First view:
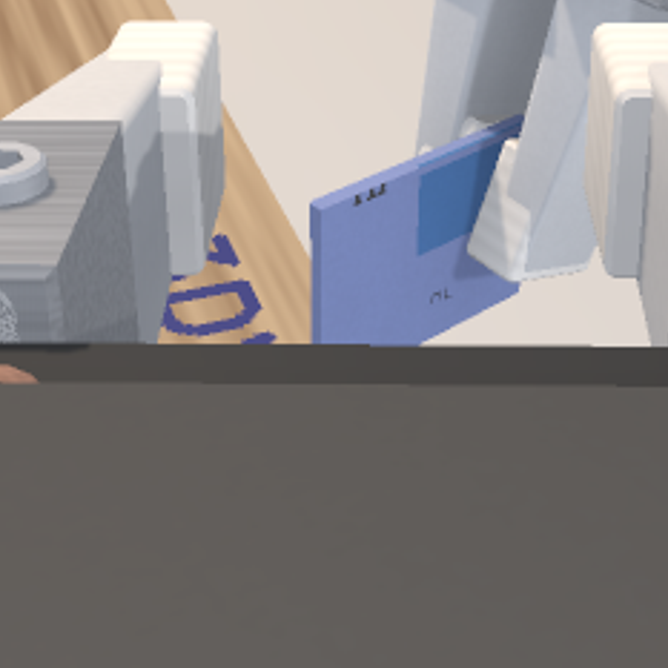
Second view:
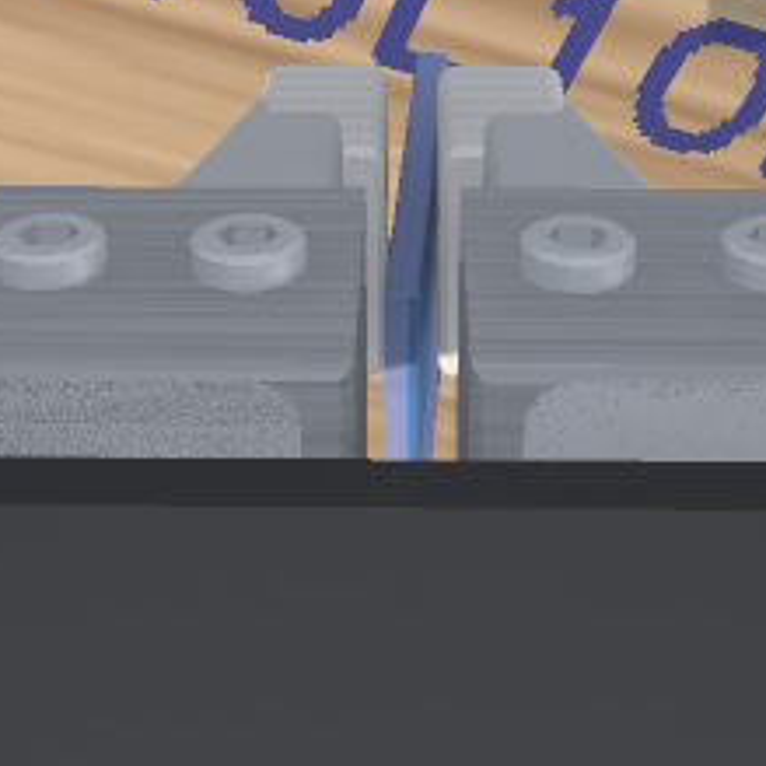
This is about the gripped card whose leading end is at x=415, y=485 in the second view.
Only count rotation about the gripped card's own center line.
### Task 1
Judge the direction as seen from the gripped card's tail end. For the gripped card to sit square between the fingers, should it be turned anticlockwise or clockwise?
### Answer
Anticlockwise
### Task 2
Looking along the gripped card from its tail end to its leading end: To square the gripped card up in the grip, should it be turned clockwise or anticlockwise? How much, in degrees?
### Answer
Anticlockwise, 5°
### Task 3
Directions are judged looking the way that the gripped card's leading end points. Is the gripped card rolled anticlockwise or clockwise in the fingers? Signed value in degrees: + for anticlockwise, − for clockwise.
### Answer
-5
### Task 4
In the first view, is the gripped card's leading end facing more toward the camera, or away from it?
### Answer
Toward
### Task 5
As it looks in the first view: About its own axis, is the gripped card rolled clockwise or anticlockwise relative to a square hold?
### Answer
Anticlockwise
